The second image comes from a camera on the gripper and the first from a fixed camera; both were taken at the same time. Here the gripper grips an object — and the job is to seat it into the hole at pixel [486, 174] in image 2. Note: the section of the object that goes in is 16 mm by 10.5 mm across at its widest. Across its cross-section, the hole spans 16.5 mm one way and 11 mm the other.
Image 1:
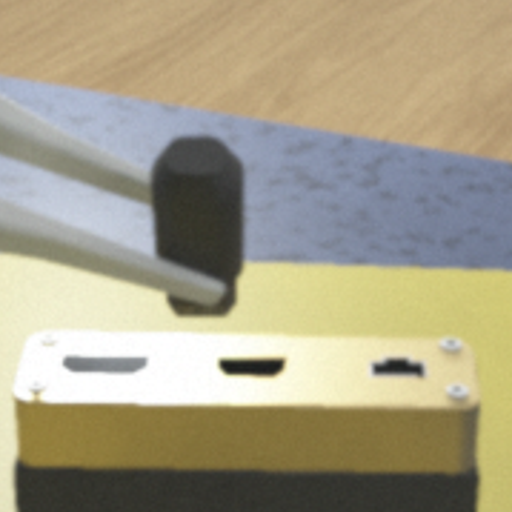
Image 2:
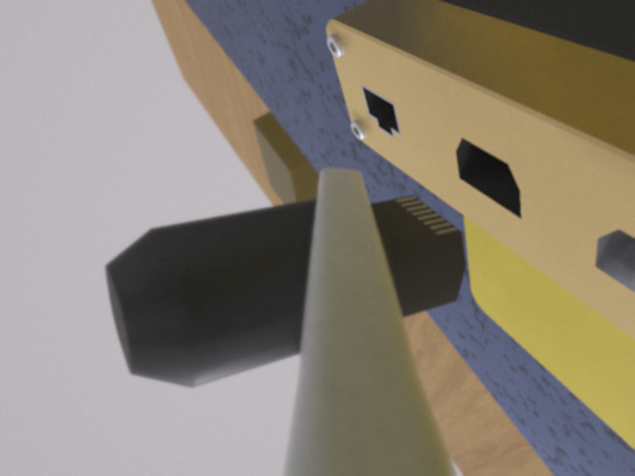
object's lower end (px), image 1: [202, 299]
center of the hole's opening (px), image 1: [251, 367]
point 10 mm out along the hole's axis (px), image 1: [251, 328]
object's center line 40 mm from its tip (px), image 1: [197, 173]
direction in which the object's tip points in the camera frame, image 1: [-0.01, 0.57, 0.82]
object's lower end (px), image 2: [431, 242]
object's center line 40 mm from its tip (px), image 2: [164, 307]
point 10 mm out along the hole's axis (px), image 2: [441, 202]
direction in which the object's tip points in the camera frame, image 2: [0.88, -0.19, 0.43]
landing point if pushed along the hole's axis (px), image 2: [532, 177]
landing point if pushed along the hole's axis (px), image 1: [203, 377]
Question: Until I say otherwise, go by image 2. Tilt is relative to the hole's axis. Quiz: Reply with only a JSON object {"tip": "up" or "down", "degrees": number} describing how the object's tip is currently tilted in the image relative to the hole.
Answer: {"tip": "down", "degrees": 16}
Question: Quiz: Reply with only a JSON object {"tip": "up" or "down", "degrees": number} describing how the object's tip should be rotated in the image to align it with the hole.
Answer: {"tip": "up", "degrees": 16}
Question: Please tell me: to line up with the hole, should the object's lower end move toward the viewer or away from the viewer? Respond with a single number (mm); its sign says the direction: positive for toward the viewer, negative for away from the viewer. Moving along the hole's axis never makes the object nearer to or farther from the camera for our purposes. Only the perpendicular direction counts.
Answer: -11.4
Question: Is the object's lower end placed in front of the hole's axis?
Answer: yes
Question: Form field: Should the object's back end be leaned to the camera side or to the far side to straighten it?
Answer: The back end should be leaned 18° to the far side.
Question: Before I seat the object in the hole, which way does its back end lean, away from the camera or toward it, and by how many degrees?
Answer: Toward the camera, by 18 degrees.
